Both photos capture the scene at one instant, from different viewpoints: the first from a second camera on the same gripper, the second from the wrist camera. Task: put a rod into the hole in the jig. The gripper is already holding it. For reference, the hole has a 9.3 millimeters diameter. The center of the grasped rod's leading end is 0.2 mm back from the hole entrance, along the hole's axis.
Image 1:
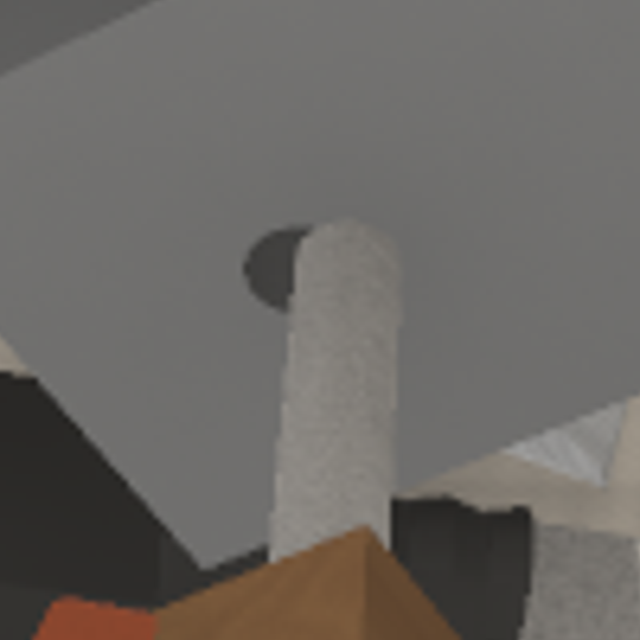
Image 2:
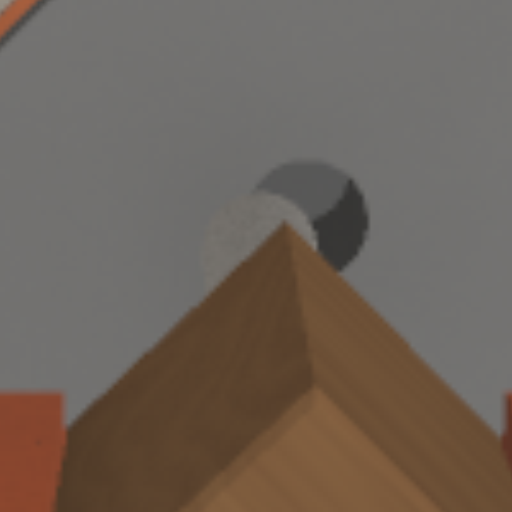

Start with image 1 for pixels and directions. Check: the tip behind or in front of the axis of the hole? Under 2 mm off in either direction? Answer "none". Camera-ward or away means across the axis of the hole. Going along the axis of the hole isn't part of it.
none
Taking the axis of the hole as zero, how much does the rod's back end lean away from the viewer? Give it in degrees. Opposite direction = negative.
-1
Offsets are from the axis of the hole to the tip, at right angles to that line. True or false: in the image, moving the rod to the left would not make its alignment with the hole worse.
True
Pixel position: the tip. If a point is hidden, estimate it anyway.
(348, 262)
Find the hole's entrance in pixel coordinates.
(300, 271)
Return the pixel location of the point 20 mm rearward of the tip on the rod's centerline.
(337, 432)
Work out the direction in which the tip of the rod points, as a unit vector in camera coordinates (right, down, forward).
[0.05, -0.53, 0.84]
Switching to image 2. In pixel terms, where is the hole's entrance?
(306, 220)
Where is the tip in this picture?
(259, 248)
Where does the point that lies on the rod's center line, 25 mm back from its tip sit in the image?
(271, 347)
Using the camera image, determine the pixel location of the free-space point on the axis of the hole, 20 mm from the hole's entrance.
(321, 287)
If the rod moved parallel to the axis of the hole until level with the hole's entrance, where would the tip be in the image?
(259, 247)
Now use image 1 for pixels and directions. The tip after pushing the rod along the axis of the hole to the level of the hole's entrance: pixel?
(348, 261)
